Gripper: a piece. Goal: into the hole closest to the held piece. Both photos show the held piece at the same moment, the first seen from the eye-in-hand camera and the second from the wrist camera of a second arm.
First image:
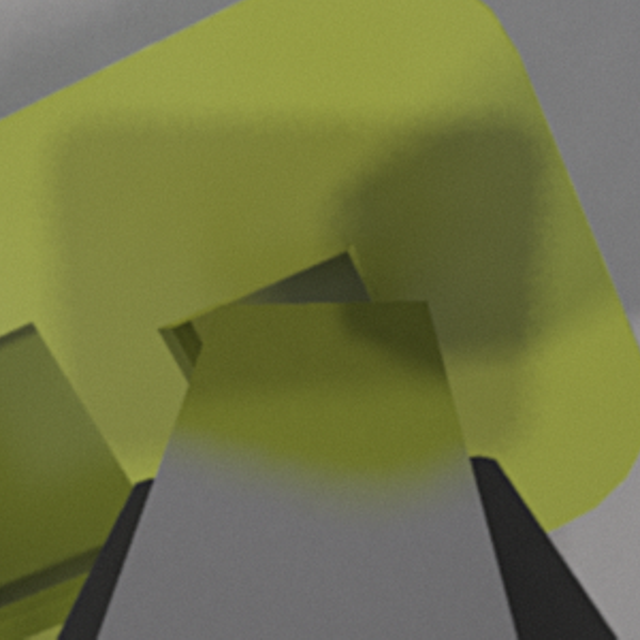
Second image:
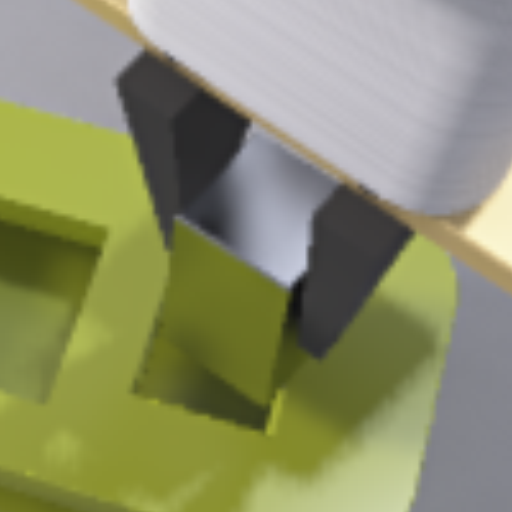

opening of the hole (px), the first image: (300, 375)
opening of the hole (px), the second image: (218, 355)
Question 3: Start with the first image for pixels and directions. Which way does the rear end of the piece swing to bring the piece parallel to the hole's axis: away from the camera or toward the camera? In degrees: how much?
toward, 2.0°
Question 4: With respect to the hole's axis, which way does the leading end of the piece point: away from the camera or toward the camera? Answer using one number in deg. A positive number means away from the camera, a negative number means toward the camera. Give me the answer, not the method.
-2.0
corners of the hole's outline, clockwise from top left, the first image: (168, 332), (348, 253), (428, 417), (256, 486)
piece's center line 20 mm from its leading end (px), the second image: (260, 273)
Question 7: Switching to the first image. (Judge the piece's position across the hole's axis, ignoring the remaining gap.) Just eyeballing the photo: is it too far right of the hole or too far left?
It's too far right.
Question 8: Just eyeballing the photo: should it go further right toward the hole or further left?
It should go further left.
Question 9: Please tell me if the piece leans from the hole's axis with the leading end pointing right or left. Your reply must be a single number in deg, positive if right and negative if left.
2.5
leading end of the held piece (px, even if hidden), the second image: (249, 331)
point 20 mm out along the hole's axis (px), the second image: (233, 300)
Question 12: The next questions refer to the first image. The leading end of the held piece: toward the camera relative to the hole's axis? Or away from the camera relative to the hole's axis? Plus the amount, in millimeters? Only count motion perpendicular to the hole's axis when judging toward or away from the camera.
toward, 3 mm
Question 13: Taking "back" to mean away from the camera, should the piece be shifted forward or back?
back
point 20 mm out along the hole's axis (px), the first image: (297, 491)
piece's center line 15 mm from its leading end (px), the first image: (323, 494)
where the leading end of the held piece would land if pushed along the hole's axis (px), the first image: (324, 351)
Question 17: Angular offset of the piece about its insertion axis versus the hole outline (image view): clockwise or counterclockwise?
clockwise
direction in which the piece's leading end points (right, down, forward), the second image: [0.07, 0.55, 0.83]
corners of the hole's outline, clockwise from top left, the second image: (172, 284), (298, 321), (267, 430), (136, 390)
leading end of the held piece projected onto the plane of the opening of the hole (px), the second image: (242, 354)
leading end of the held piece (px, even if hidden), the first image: (326, 392)
